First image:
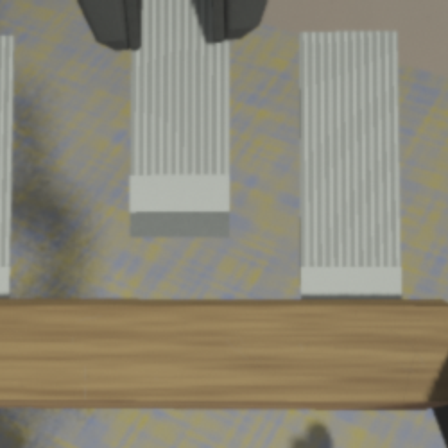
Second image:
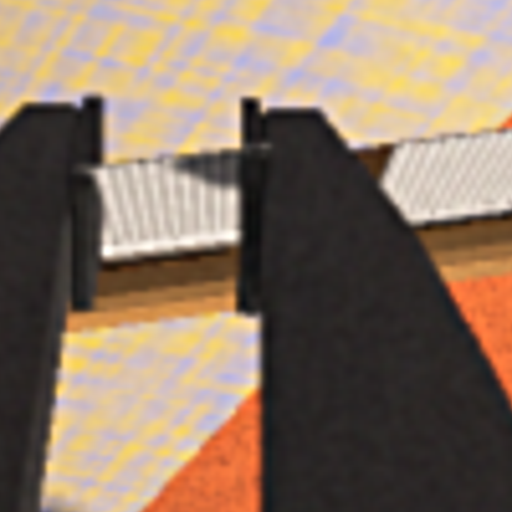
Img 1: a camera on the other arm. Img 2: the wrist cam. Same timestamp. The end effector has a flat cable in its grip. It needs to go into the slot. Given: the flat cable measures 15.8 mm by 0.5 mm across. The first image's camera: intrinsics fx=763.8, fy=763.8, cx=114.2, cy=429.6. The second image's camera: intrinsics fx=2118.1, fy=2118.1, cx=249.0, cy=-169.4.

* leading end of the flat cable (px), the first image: (179, 236)
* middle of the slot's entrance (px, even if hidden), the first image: (154, 304)
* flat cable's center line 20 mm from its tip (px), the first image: (179, 114)
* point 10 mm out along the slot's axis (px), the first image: (154, 243)
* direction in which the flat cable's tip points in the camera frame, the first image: [-0.01, 1.00, -0.07]
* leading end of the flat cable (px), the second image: (182, 249)
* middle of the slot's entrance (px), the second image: (145, 256)
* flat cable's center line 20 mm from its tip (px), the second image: (178, 217)
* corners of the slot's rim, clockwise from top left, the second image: (65, 258), (224, 237), (226, 253), (66, 274)
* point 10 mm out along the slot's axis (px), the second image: (142, 241)
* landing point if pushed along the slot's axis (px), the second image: (184, 264)
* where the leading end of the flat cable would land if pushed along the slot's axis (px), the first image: (179, 302)
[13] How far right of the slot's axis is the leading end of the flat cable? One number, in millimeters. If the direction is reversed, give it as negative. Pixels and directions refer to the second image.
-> 4.1
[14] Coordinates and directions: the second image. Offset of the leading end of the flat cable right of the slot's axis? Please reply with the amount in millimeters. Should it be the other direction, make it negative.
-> 4.1
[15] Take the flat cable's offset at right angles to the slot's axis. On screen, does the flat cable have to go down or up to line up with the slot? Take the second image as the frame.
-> Up
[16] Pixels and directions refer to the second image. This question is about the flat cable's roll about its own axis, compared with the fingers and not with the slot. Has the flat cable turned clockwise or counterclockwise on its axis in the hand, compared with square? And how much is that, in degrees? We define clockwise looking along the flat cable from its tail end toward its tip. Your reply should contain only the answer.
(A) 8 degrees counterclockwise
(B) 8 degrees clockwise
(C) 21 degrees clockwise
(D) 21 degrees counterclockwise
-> A
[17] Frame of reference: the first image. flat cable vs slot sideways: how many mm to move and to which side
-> 4.0 mm, left
